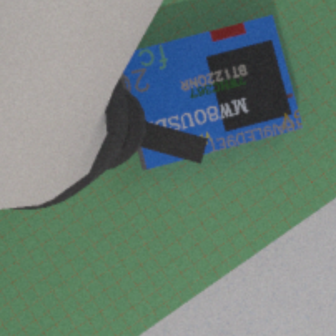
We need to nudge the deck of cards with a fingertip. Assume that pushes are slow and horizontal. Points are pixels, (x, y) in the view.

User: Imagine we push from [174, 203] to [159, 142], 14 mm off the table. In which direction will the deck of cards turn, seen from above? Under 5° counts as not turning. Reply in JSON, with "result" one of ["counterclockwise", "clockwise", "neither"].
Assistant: {"result": "clockwise"}
